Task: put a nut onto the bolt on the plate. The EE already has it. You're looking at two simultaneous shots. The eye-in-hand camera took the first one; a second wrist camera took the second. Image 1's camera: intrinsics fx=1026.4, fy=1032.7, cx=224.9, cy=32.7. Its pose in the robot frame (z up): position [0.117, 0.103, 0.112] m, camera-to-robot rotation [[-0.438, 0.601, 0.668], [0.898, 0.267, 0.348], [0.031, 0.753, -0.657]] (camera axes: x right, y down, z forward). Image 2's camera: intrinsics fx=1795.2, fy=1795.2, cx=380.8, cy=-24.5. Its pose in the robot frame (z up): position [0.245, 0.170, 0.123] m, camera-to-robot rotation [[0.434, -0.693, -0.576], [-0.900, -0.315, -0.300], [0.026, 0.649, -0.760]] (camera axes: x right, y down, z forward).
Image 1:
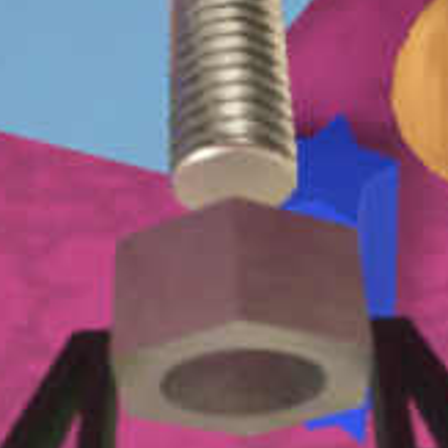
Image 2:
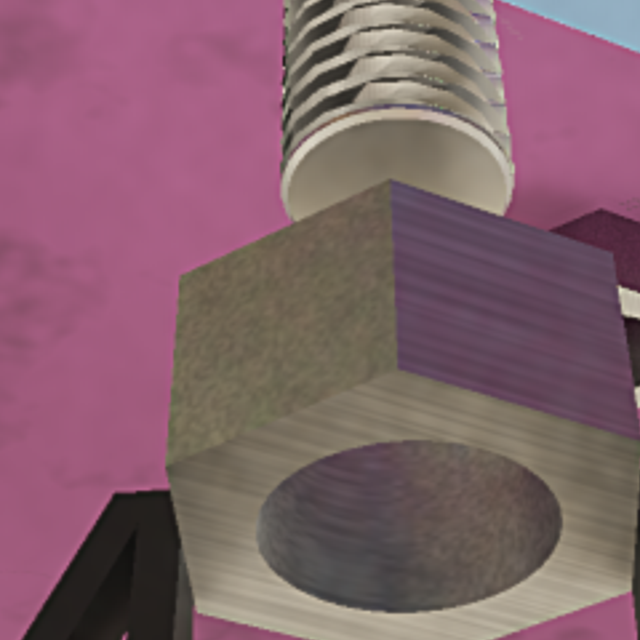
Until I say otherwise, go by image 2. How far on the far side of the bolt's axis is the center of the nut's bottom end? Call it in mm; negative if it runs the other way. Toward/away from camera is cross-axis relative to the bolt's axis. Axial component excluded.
0.8
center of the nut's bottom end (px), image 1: x=238, y=264
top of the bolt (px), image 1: x=233, y=186
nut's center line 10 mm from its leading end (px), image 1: x=243, y=382
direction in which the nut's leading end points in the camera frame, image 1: [-0.03, -0.75, 0.66]
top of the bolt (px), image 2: x=397, y=195
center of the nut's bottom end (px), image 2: x=400, y=337
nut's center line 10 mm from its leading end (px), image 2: x=408, y=527
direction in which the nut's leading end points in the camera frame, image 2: [-0.03, -0.65, 0.76]
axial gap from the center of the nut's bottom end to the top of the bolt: 8.2 mm
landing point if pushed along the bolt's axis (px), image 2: x=395, y=206
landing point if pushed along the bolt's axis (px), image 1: x=234, y=181
